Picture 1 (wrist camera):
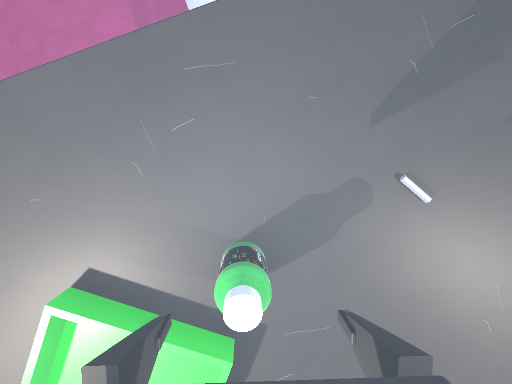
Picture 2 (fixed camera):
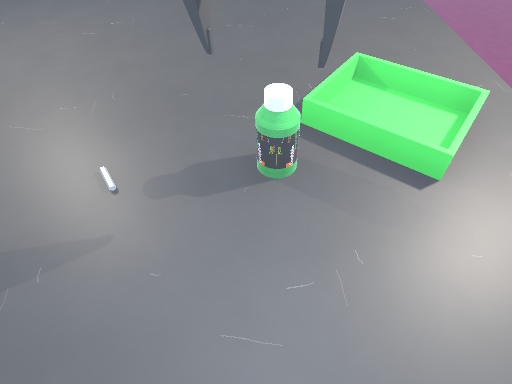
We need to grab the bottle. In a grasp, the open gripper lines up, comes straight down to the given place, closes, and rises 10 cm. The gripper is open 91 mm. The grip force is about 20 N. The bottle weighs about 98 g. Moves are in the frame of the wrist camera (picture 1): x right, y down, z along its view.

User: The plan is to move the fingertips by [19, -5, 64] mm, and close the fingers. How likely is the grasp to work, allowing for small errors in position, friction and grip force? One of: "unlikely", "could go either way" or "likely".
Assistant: unlikely

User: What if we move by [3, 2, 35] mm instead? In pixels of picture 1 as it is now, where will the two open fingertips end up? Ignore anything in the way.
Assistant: [192, 298] and [326, 295]

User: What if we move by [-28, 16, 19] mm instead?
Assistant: [135, 332] and [284, 328]

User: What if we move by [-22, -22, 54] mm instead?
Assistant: [164, 256] and [287, 254]

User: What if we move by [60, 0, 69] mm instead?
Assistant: [274, 279] and [387, 277]

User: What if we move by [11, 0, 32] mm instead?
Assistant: [203, 296] and [340, 293]

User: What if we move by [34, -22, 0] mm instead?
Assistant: [233, 279] and [397, 276]

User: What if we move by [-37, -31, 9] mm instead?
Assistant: [111, 257] and [269, 254]
